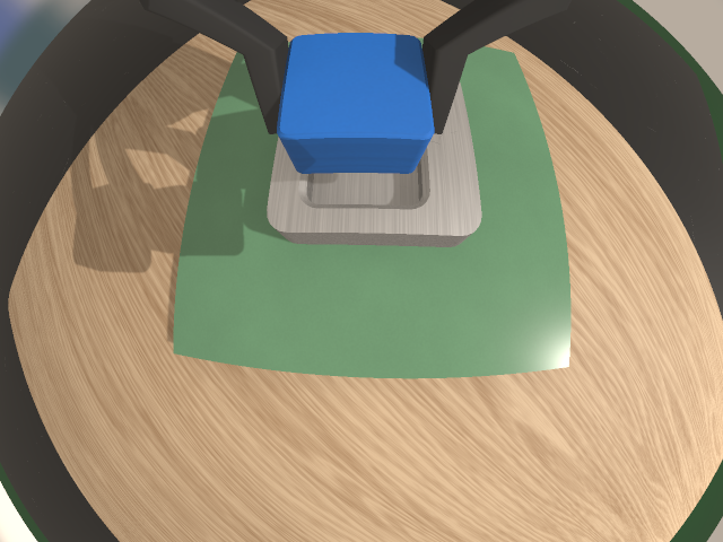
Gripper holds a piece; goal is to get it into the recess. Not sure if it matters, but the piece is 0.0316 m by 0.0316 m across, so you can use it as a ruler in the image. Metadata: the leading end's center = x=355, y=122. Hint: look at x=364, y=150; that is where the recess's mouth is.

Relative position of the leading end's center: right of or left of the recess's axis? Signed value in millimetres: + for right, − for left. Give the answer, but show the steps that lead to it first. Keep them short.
Leading end at x=355, y=122, recess at x=364, y=150
Gap along the axis ≈ 13.4 mm
Pushed straight in, it lands at x=358, y=148
Its miss has a component of 6.4 px left
Scale that way ≈ 3.18 px/mm
Offset = 6.4 / 3.18 = 2.0 mm
So: -2.0
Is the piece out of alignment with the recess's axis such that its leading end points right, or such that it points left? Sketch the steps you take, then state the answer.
Leading end at x=355, y=122
20 mm back along its center line: x=355, y=76
If it were straight, that would be at x=349, y=69
The difference has a component of 5.4 px right
At about 4.65 px/mm, that's 5.4 / 4.65 = 1.2 mm
Its top leans asin(1.2 / 20) = 3° that way, so its leading end points left
So: left
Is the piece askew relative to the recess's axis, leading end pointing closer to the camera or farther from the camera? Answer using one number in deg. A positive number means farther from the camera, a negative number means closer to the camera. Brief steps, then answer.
If it were straight, the piece would be seen about 38° from end-on
It's seen about 32° from end-on
Its top leans 38 - 32 = 6° closer to the camera, so its leading end points farther from the camera
So: 6
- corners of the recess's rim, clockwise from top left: x=314, y=110, x=417, y=110, x=424, y=203, x=303, y=202
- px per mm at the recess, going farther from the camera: 2.6
